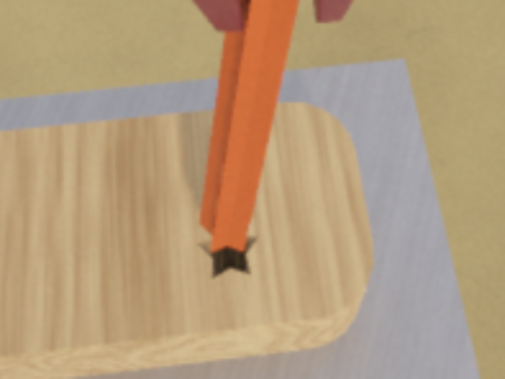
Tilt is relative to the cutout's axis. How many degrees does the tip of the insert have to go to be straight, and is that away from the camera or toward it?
9°, away from the camera

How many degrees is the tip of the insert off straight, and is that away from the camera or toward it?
9°, toward the camera

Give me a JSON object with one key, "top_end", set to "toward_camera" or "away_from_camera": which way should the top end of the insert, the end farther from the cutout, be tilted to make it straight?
{"top_end": "toward_camera"}

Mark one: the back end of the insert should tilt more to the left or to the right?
left

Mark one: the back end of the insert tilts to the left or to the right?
right
